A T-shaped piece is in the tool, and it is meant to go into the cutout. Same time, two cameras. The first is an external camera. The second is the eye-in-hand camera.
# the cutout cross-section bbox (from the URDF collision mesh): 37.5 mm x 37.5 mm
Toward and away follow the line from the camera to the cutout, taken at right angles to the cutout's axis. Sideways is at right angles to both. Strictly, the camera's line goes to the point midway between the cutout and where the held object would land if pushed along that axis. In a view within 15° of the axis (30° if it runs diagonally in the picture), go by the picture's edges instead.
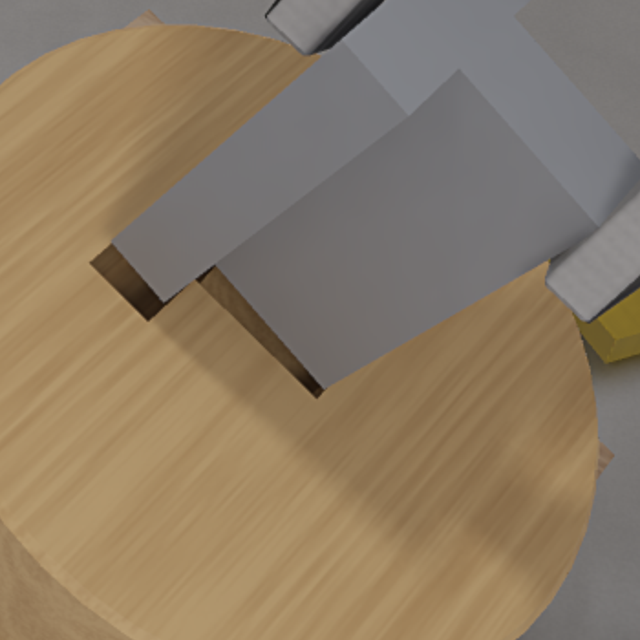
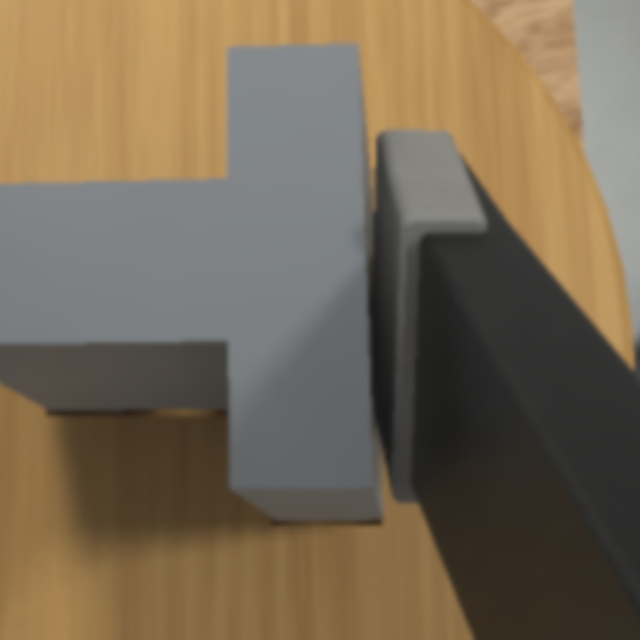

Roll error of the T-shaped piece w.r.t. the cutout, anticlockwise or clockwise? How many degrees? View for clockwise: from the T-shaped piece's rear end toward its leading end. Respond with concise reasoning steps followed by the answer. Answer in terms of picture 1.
Across its leading end, its midline runs from [185, 176] to [348, 363]
Matched to the cutout, that would run from [185, 176] to [348, 363]
So it's rolled about 0°
So: 0 degrees
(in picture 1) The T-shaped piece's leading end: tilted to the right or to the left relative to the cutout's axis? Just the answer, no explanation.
left
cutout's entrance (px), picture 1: [252, 284]
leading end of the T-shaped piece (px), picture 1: [266, 269]
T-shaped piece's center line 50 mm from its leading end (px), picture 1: [482, 114]
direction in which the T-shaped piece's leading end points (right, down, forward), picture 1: [-0.40, 0.37, 0.84]
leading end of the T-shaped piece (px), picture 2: [212, 345]
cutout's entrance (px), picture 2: [212, 351]
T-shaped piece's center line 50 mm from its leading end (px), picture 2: [159, 274]
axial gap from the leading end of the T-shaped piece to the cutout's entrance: 4.8 mm
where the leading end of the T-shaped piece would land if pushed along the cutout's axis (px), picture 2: [211, 350]
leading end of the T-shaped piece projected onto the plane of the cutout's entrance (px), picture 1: [252, 284]
